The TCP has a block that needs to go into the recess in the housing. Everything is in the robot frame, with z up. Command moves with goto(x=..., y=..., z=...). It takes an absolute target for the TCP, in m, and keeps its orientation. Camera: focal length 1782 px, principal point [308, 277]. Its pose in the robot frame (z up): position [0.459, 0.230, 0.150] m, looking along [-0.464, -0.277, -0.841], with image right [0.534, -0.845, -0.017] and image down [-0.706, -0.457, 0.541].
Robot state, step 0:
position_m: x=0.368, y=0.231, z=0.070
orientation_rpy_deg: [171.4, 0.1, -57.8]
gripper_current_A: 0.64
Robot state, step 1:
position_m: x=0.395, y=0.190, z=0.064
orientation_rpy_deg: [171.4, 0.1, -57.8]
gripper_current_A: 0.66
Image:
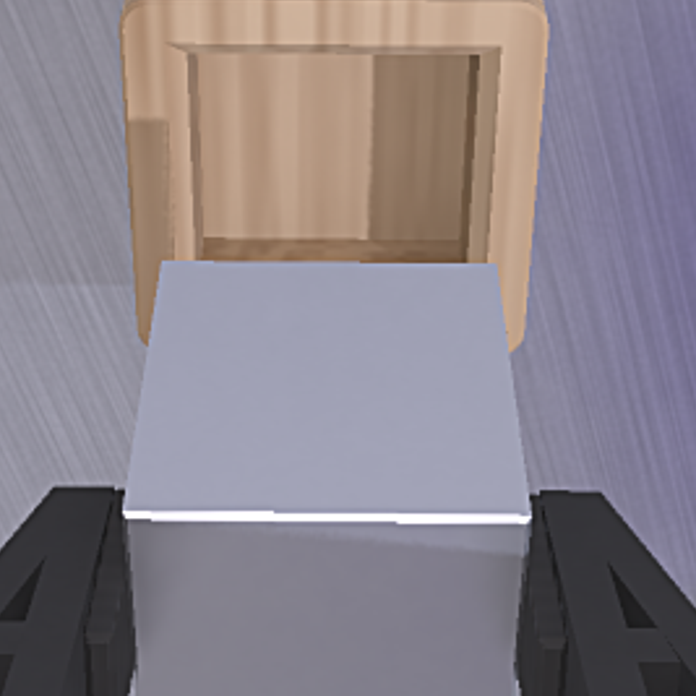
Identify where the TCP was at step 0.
x=0.368, y=0.231, z=0.070
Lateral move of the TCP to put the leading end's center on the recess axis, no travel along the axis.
goto(x=0.395, y=0.190, z=0.064)
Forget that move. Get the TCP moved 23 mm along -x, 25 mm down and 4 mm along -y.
goto(x=0.372, y=0.186, z=0.039)
